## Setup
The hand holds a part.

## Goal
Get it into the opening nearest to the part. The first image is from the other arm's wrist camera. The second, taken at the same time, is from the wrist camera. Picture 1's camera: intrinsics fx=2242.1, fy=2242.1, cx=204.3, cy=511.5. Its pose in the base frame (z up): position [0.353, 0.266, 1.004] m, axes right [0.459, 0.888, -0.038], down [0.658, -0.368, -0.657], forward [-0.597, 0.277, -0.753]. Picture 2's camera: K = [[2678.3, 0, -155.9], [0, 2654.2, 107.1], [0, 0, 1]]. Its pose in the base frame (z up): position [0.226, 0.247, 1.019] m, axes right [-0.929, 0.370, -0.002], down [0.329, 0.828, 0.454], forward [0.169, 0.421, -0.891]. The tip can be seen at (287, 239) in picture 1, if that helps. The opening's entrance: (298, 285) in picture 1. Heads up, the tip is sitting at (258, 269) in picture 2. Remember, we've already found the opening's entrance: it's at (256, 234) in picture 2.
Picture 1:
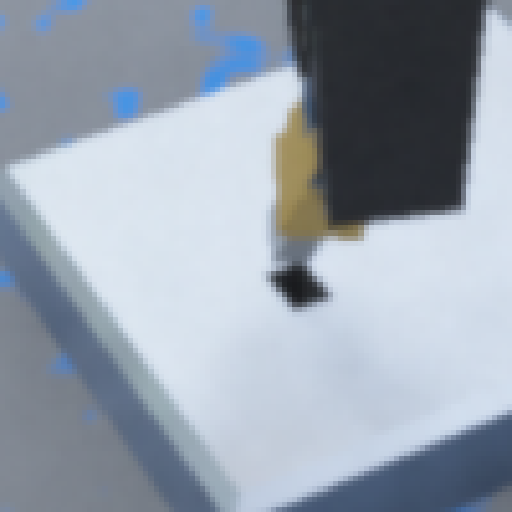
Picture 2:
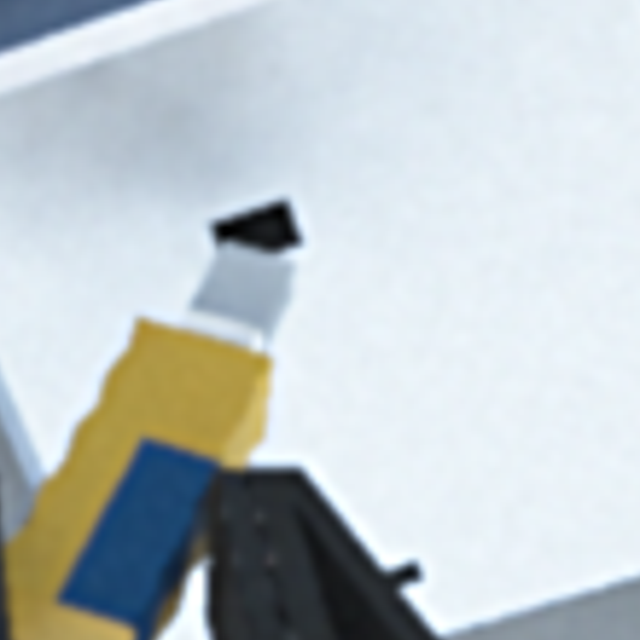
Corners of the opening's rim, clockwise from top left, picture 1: (264, 274), (303, 260), (333, 297), (294, 312)
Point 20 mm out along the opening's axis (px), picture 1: (297, 94)
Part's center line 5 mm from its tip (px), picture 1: (302, 214)
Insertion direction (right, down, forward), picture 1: [0.04, 0.66, 0.75]
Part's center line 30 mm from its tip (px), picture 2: (69, 626)
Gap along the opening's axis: 5.9 mm
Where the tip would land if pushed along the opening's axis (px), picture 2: (245, 220)
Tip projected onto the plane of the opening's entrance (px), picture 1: (288, 293)
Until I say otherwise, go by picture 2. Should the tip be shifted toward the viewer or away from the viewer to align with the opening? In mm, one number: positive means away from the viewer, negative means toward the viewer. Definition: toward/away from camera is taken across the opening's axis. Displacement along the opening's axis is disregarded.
+1.1
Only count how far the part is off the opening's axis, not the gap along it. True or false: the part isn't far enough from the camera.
True
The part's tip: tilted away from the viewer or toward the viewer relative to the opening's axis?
Toward
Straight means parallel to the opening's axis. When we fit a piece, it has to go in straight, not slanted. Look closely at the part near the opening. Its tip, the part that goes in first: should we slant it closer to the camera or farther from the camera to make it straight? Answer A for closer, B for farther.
B
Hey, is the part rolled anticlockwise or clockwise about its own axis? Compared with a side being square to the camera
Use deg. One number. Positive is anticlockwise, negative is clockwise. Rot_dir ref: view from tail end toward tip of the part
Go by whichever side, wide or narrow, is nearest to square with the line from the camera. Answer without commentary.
+15.8
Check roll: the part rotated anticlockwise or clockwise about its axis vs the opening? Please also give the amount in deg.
Clockwise, 23.2°
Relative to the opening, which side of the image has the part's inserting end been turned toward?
Right
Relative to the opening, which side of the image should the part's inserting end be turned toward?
Left
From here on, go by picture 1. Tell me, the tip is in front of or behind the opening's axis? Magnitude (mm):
In front, 0.8 mm
